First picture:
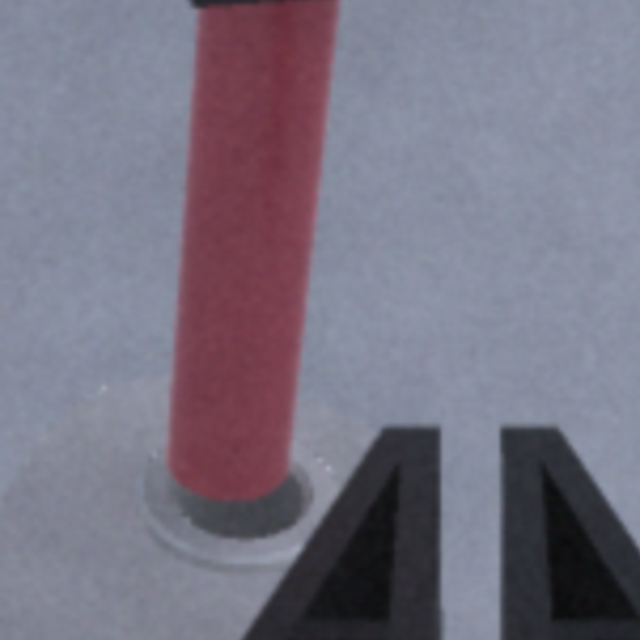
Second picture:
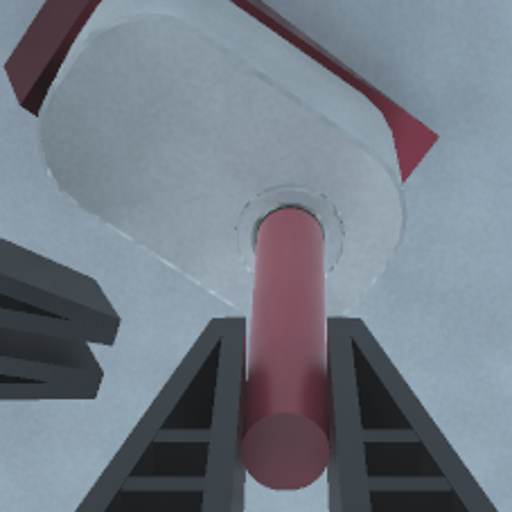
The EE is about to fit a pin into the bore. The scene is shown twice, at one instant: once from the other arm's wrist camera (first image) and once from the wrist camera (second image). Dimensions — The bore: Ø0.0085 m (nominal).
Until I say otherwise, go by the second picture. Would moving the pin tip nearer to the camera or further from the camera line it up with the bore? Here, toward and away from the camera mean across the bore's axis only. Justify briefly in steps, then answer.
The second picture: tip at (290, 239), bore at (290, 239)
The first picture: tip at (227, 459), bore at (240, 489)
Let g be the gap along the axis, d the offset away from the second picture's camera, and s the offset to the right in the second picture
s ≈ 0.0 mm
In the second picture it looks 0.0 mm out along the axis: 0.34 g + 0.94 d = 0.0
In the first picture it looks 1.9 mm out along the axis: 0.74 g + 0.21 d + 0.63 s = 1.9
Solving: g = 2.9 mm, d = -1.0 mm
Answer: Further
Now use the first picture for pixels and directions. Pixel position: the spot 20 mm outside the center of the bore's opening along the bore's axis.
(260, 246)
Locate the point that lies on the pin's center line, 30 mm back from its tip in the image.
(262, 73)
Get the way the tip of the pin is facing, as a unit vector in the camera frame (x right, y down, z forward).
[-0.12, 0.74, 0.66]
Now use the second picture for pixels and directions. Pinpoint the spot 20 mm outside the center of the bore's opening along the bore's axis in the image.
(290, 300)
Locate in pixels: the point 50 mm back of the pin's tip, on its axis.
(286, 426)
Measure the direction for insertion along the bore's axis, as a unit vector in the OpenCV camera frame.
[0.00, -0.40, 0.92]
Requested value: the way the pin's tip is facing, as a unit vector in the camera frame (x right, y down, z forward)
[0.01, -0.41, 0.91]
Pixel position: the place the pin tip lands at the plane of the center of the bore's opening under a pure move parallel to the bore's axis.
(290, 231)
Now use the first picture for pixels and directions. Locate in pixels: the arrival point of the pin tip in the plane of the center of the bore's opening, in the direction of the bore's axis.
(225, 491)
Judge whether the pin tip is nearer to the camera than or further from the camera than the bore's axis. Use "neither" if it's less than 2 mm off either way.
neither
